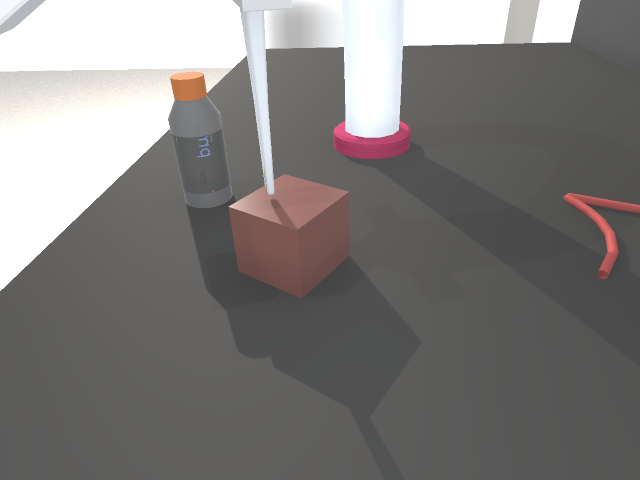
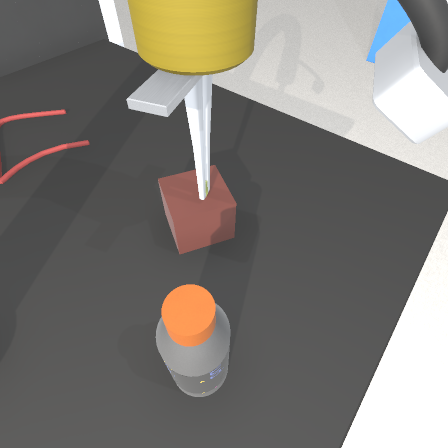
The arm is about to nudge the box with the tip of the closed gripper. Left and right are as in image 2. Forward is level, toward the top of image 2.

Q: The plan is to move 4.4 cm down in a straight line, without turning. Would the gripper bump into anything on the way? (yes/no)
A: yes
